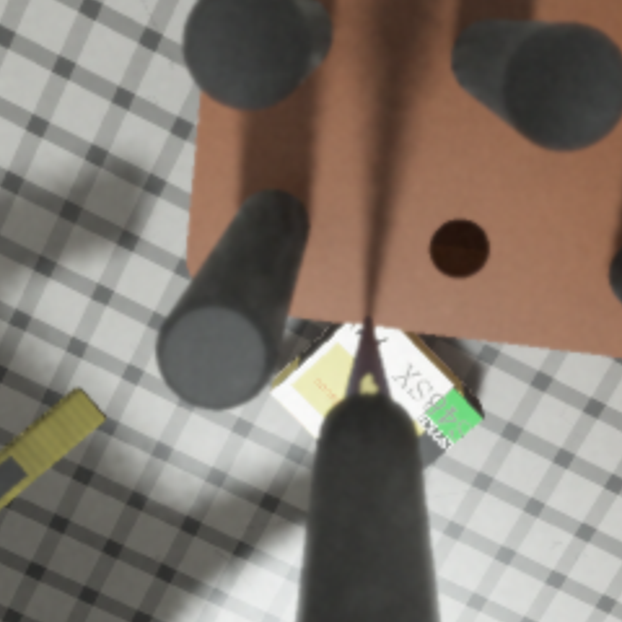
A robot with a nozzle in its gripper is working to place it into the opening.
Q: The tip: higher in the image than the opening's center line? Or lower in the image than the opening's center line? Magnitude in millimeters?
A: 12 mm lower

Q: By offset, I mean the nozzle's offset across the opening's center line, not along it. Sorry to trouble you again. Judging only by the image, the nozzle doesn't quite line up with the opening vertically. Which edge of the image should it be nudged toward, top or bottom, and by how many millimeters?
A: Top, 12 mm
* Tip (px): (368, 320)
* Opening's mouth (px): (459, 248)
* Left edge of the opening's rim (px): (429, 248)
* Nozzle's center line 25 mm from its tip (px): (367, 366)
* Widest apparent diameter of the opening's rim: 61 px
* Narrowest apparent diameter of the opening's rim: 59 px
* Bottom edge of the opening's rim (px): (459, 278)
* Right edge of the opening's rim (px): (490, 248)
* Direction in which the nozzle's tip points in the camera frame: [0.00, -0.24, 0.97]
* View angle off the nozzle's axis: 15°

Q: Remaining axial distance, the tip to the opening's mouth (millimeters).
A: Unclear from nearly end-on: probably 0 to 10 mm. A side view would help.
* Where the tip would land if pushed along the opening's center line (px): (368, 320)
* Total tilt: 0°
